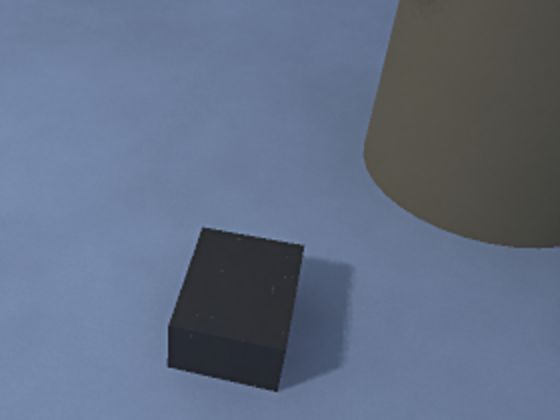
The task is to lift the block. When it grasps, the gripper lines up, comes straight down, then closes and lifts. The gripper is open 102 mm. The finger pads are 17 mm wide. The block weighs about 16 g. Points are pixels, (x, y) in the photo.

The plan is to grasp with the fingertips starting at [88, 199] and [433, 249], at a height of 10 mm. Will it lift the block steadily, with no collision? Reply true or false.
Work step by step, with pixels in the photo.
Way in: clear.
Between the pads: nothing. They close 4 mm to the side of it.
Answer: false
